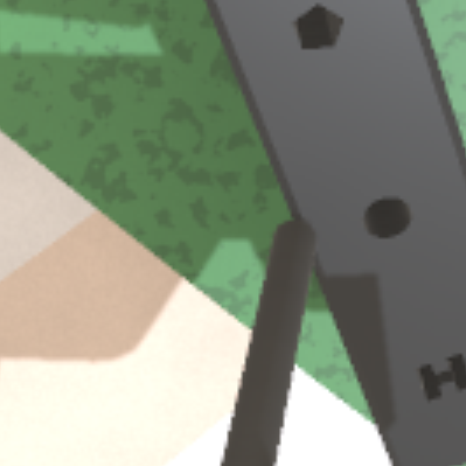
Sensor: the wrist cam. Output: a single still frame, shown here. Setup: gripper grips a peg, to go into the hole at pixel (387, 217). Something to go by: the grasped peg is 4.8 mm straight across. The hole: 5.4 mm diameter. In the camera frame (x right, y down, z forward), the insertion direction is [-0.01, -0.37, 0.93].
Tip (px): (295, 238)
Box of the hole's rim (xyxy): [363, 197, 411, 238]
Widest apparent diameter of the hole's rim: 49 px
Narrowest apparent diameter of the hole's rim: 40 px
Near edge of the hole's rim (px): (383, 198)
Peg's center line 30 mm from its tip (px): (257, 421)
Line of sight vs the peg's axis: 35 degrees

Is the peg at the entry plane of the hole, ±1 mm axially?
Yes
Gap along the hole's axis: 0.7 mm
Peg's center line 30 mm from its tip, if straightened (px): (326, 421)
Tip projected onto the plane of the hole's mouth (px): (294, 234)

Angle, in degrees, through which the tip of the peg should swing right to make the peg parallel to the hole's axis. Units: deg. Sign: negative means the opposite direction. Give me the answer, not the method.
-12

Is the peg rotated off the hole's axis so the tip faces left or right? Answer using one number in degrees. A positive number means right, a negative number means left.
12
